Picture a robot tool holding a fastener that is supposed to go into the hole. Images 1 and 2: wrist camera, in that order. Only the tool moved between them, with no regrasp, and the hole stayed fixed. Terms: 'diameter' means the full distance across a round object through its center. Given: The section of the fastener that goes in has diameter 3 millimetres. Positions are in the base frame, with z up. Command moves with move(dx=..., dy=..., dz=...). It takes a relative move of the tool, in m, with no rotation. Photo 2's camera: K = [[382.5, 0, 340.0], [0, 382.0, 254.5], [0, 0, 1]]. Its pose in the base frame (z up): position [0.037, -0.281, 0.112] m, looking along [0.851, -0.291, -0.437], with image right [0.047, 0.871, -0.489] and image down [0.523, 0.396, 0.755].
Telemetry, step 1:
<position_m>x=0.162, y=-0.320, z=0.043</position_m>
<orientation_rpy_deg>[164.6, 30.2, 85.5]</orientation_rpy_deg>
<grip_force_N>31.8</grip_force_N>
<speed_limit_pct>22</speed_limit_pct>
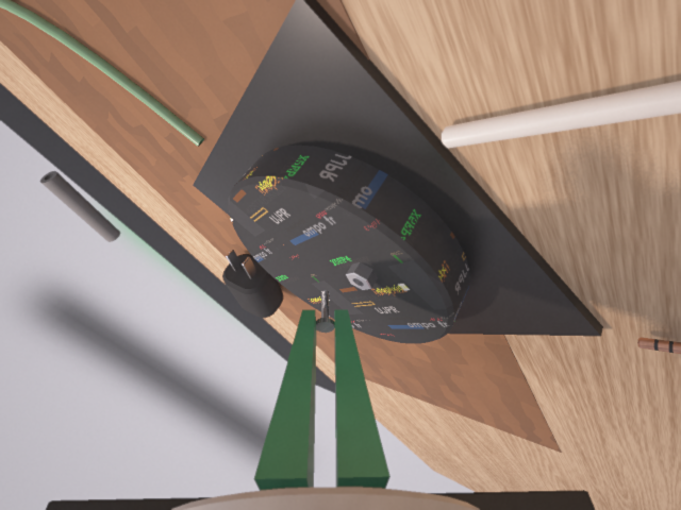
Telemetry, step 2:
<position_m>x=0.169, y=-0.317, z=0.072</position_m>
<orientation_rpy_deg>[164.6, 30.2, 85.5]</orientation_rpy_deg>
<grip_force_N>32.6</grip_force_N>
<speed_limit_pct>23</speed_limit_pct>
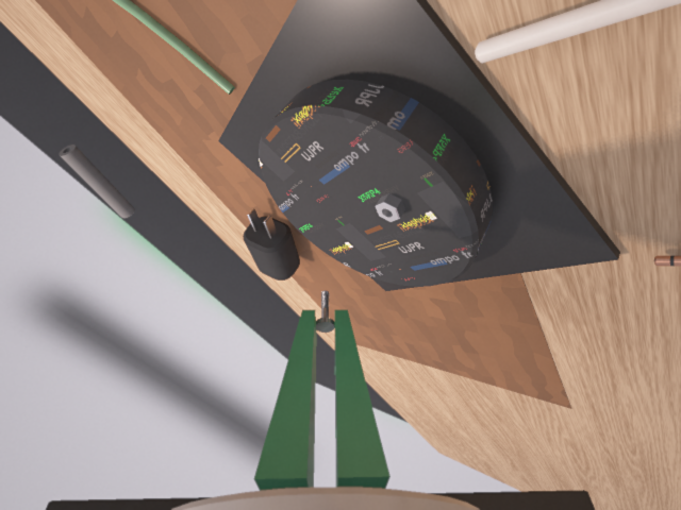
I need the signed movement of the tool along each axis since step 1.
x=0.007, y=0.003, z=0.029
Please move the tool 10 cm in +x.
move(dx=0.100, dy=0.000, dz=0.000)
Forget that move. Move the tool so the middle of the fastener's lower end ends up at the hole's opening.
move(dx=-0.017, dy=0.009, dz=-0.034)
